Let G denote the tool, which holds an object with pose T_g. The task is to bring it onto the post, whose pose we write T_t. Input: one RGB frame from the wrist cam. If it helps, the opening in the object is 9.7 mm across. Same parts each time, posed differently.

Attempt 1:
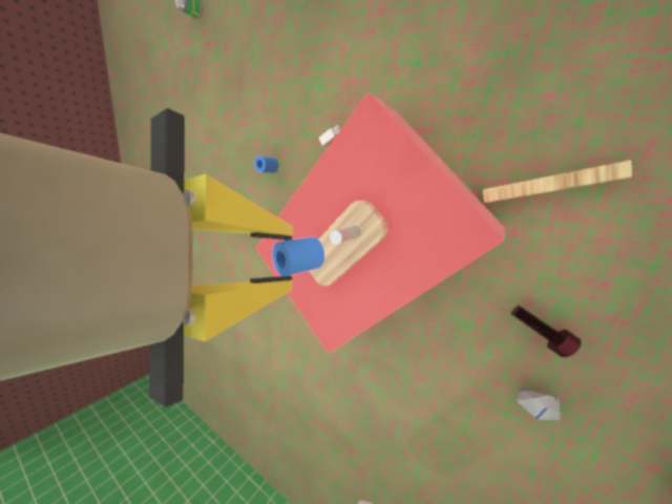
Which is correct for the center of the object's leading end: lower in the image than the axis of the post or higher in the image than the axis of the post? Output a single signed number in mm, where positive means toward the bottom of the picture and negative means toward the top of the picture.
+5
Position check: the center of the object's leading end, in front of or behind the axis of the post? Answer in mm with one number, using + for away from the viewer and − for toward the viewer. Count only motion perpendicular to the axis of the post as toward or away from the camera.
-5
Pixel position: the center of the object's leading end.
[314, 252]
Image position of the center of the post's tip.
[335, 237]
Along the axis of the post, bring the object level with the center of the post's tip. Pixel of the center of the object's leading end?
[343, 243]

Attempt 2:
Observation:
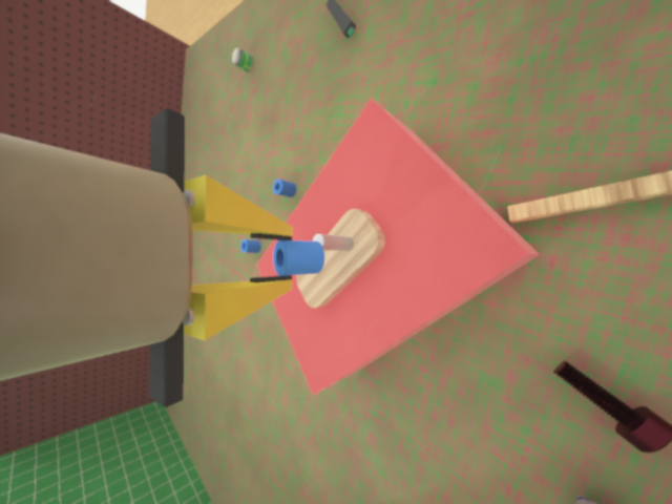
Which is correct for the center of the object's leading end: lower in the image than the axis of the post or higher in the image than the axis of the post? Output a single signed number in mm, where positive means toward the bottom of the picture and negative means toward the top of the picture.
+9
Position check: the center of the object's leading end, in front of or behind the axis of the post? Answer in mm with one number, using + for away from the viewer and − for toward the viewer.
-4
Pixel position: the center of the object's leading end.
[316, 257]
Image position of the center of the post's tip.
[318, 242]
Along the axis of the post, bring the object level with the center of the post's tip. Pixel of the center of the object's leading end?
[322, 257]

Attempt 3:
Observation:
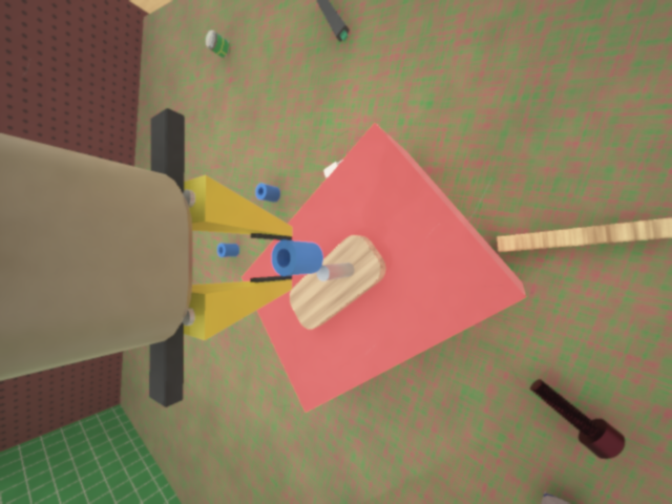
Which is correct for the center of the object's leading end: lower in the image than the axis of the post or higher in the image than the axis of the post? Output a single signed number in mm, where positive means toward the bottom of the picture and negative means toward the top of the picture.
-9
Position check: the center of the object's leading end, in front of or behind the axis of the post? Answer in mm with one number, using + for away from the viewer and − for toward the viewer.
+5
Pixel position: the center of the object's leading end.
[311, 257]
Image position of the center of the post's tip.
[322, 273]
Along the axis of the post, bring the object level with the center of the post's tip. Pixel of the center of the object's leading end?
[314, 257]

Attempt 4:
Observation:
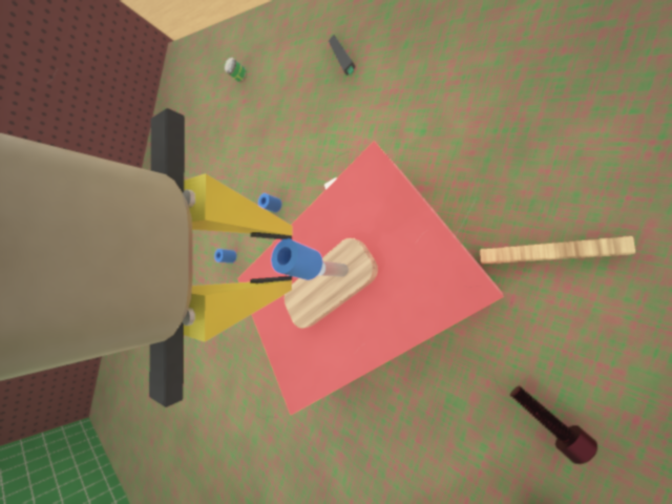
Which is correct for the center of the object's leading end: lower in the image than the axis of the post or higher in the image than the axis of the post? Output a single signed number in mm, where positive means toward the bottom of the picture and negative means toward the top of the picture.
-2
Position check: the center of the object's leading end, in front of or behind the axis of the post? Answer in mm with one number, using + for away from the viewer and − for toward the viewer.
-1
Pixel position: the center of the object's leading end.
[309, 264]
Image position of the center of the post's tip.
[319, 268]
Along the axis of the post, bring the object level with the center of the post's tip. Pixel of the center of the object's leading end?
[321, 265]

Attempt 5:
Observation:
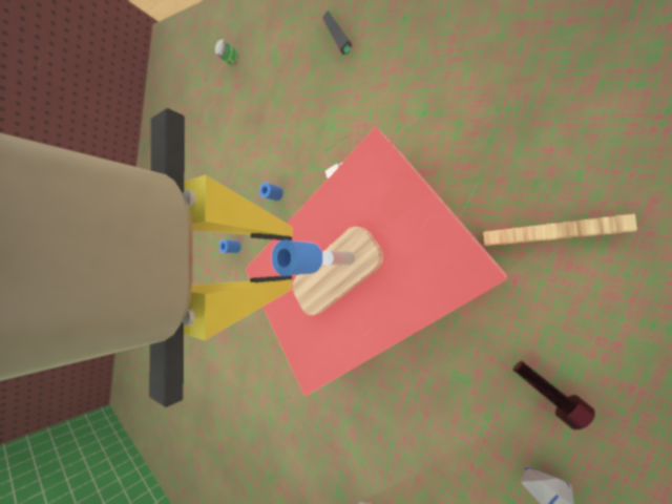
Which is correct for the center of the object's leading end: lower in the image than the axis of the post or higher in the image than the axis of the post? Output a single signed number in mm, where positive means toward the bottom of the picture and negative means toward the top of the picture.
0
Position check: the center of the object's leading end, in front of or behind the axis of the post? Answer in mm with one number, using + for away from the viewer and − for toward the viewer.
0
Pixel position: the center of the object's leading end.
[310, 258]
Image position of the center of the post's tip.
[327, 258]
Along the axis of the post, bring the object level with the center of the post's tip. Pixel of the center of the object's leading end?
[327, 258]

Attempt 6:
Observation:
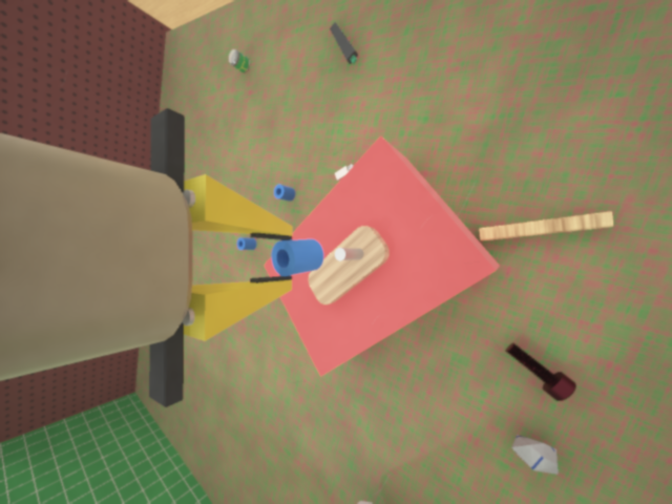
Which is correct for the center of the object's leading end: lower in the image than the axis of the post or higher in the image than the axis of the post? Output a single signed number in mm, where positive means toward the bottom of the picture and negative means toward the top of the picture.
0
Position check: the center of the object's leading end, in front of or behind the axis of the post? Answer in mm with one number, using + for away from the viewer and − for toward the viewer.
-9
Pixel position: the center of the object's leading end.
[312, 254]
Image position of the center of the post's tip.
[340, 254]
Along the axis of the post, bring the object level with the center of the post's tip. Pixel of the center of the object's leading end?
[350, 253]
